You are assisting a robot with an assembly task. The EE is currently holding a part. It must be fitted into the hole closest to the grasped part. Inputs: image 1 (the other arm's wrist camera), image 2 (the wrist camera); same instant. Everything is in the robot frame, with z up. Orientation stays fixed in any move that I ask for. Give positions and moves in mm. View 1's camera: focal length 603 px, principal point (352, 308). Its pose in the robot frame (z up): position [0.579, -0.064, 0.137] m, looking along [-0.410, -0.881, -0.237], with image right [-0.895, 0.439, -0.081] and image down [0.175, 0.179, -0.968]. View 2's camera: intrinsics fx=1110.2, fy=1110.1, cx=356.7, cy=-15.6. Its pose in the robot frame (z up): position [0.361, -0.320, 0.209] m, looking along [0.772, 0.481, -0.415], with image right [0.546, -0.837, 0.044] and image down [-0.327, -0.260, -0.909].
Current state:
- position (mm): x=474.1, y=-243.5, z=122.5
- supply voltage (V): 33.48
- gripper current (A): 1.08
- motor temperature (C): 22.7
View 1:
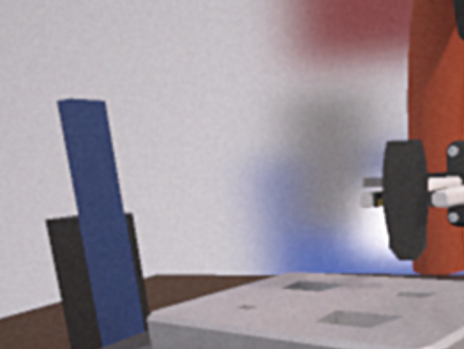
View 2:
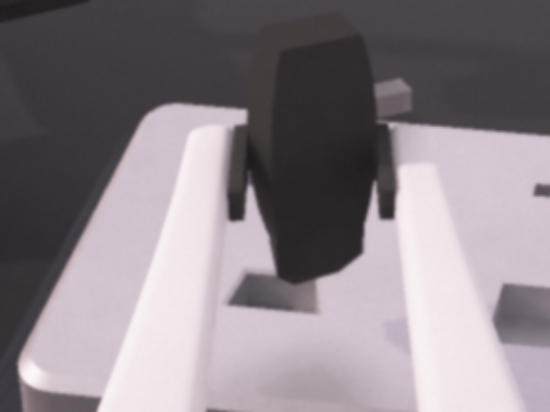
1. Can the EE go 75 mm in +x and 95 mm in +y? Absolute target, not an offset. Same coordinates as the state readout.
x=549.1, y=-148.5, z=122.5
